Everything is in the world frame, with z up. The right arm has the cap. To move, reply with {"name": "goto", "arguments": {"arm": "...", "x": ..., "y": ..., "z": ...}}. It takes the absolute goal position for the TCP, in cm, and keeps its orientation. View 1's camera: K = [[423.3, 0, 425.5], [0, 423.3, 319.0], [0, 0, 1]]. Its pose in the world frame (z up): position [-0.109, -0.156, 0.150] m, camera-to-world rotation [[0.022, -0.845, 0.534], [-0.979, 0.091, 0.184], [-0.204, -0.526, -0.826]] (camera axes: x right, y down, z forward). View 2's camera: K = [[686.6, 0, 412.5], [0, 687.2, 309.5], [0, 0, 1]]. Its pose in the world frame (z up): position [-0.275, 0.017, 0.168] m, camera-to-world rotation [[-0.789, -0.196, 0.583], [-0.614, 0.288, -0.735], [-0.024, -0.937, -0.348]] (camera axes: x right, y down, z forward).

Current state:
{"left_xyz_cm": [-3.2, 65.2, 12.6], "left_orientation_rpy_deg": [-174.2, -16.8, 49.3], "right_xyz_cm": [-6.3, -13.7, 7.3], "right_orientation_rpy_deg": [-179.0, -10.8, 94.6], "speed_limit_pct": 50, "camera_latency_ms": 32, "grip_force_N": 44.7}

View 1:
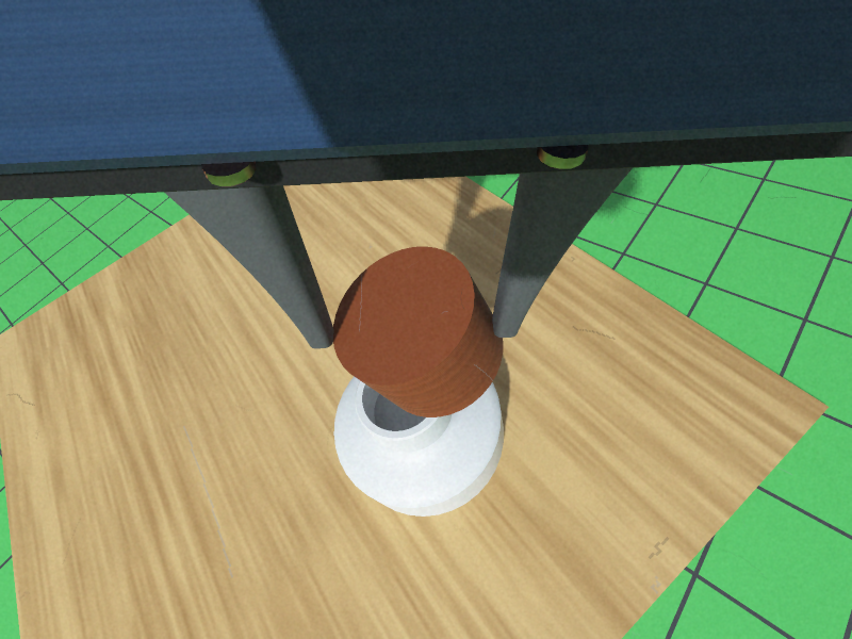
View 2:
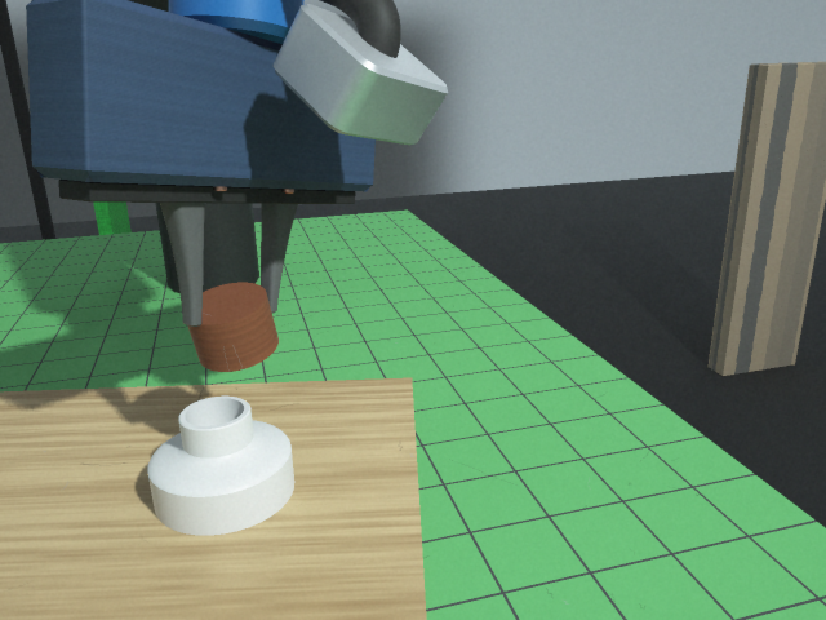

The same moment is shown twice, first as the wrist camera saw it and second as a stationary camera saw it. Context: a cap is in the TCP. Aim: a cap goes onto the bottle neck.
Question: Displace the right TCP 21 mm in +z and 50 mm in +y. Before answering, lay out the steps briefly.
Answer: Now at [-6.3, -13.7, 7.3]
Move by [0.0, 5.0, 2.1]
x: -6.3 + 0.0 = -6.3
y: -13.7 + 5.0 = -8.7
z: 7.3 + 2.1 = 9.4
=> {"name": "goto", "arguments": {"arm": "right", "x": -6.3, "y": -8.7, "z": 9.4}}
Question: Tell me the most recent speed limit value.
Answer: 50%
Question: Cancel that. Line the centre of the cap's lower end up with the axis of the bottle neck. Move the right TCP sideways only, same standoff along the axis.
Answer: {"name": "goto", "arguments": {"arm": "right", "x": -6.4, "y": -12.1, "z": 7.3}}
